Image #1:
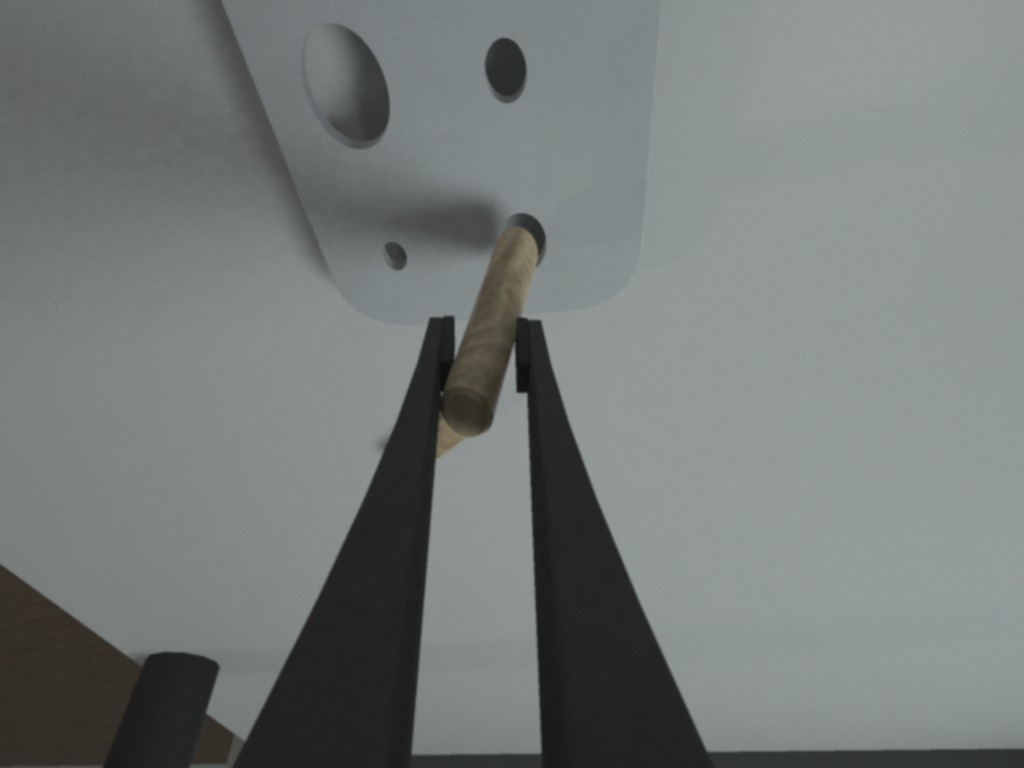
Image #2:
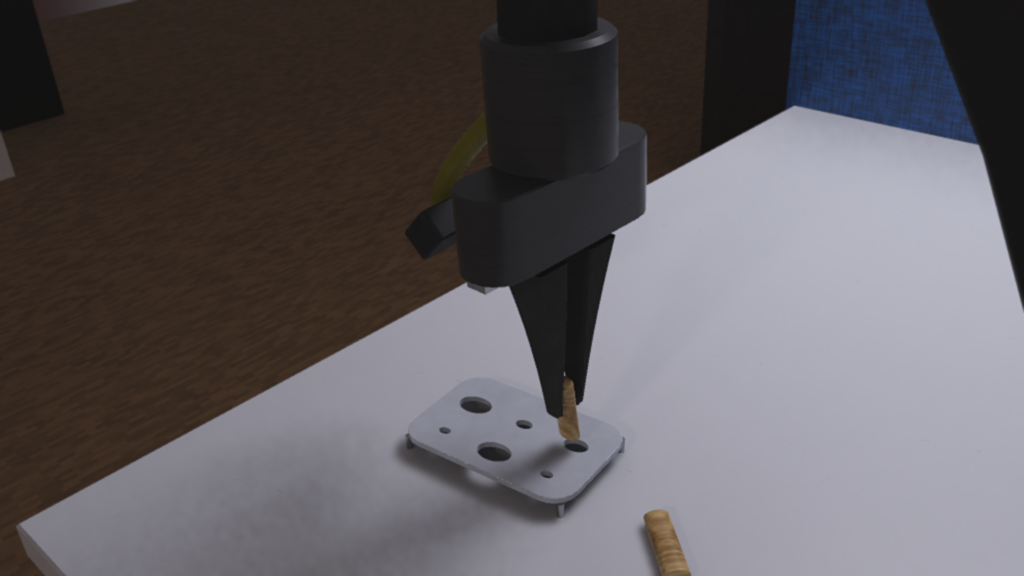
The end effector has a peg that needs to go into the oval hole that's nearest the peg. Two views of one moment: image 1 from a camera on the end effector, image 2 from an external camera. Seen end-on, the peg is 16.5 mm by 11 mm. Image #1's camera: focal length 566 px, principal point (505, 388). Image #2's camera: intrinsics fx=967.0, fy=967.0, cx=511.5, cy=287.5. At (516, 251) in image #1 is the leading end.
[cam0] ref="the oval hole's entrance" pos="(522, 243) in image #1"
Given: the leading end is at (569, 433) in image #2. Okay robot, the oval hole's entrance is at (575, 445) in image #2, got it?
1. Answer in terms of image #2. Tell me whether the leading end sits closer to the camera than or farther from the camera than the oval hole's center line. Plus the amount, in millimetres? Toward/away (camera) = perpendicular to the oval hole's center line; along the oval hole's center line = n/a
1.0 mm farther
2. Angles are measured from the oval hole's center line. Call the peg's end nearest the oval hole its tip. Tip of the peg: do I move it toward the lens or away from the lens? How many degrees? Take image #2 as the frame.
Toward the lens, 13°
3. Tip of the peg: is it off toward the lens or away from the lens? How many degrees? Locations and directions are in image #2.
Away from the lens, 13°
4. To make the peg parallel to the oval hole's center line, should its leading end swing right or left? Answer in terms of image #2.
Left
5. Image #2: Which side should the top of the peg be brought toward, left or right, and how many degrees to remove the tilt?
Right, 5°
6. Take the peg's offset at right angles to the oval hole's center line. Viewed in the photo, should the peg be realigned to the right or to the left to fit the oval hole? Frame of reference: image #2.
Right
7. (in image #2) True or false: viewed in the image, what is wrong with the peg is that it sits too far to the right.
False
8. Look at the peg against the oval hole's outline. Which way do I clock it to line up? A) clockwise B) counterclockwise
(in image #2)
B
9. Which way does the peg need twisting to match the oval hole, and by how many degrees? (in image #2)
Counterclockwise, 8°
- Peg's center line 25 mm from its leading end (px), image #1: (495, 319)
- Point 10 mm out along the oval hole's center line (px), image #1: (523, 265)
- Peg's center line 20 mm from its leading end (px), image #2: (566, 414)
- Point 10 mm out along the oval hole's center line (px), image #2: (575, 433)
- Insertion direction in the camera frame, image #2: [0.05, 0.87, 0.49]
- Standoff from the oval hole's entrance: 9.2 mm
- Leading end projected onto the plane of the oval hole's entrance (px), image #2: (569, 444)
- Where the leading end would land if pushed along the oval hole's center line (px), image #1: (515, 231)
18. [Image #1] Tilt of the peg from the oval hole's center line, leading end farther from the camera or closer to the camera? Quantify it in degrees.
4° closer
